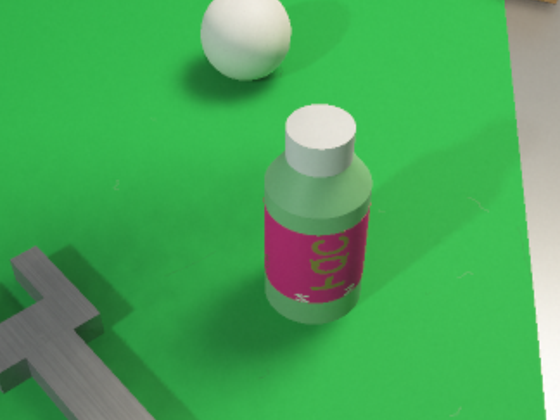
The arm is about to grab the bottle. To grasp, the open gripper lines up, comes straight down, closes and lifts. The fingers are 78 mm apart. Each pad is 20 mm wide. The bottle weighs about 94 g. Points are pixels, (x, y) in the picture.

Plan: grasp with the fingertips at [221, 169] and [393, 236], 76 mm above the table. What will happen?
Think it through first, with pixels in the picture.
Way in: clear.
The fingers overlap it by 21 mm from their tips.
They meet a corner or a slope.
That's too steep for friction to hold.
Answer: It slips out as the fingers close.
